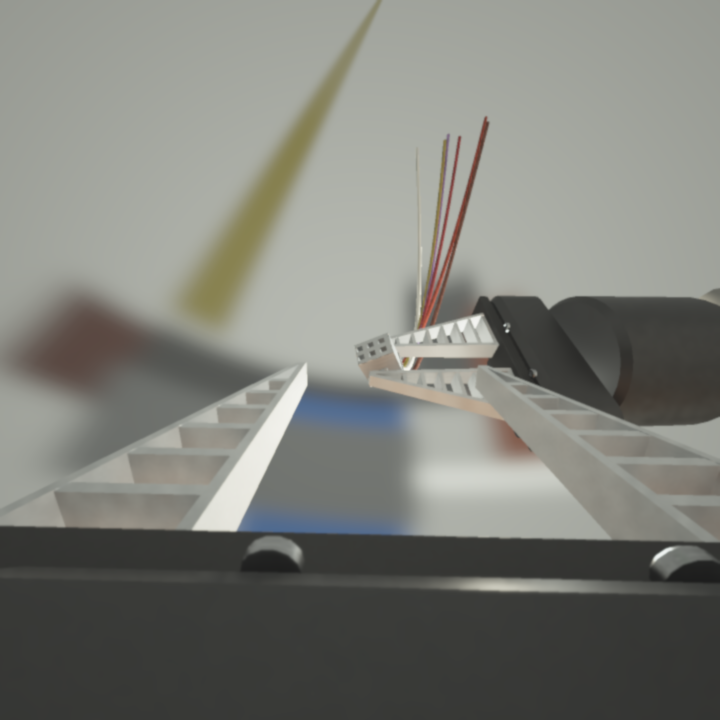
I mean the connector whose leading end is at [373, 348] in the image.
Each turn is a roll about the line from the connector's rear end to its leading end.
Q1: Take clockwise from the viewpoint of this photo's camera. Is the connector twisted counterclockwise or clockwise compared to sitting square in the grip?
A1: Counterclockwise

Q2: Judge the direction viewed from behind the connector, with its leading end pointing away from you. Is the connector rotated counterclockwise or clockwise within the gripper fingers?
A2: Clockwise

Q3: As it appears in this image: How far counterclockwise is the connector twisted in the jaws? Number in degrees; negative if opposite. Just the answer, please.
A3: 5
